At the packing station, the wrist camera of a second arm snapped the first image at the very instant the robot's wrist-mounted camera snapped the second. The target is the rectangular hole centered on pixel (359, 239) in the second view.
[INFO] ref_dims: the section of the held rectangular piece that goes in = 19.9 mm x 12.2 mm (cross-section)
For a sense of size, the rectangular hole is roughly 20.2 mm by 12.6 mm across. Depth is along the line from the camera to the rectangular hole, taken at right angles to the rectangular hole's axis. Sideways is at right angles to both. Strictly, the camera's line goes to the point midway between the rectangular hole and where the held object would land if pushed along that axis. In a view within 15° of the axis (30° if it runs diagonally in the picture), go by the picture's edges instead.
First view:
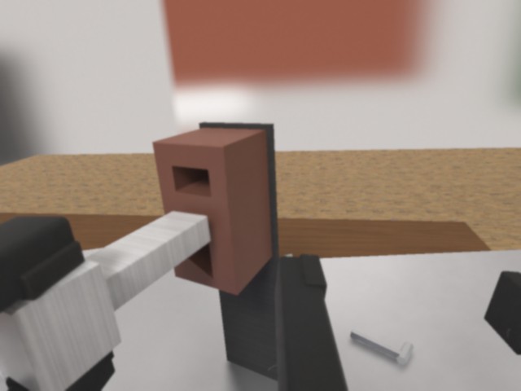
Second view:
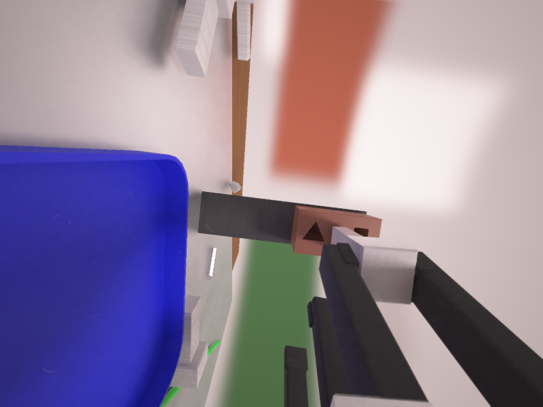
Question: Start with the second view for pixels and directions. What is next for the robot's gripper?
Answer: Twist the held rectangular piece 2° clockwise, as seen from its tail end. Move the held rectangular piece 19.7 mm to the right and 2.1 mm toward the bottom of the picture. Then guide it straight in.

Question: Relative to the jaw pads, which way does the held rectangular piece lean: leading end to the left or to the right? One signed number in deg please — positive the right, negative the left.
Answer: -1
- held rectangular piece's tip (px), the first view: [191, 226]
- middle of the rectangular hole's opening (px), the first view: [191, 181]
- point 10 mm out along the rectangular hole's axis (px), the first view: [175, 188]
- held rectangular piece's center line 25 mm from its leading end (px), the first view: [149, 251]
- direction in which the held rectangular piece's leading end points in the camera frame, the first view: [0.47, -0.32, 0.82]
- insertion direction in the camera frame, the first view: [0.46, -0.34, 0.82]
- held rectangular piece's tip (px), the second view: [338, 238]
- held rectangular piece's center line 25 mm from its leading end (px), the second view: [349, 246]
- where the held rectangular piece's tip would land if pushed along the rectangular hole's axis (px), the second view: [337, 237]
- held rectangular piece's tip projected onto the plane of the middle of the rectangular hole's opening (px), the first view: [197, 221]
